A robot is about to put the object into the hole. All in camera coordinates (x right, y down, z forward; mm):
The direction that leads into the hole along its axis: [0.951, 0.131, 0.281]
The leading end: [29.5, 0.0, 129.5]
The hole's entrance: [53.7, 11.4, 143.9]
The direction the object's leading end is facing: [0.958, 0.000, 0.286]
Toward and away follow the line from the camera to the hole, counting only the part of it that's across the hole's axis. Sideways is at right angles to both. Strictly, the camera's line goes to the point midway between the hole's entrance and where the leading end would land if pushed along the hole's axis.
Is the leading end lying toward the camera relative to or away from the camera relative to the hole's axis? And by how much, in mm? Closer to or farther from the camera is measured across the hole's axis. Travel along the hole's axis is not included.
Toward, 7 mm

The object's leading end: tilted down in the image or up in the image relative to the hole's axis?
Up

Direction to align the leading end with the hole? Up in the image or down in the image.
Down

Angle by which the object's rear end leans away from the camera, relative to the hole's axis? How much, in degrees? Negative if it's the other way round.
-0.5
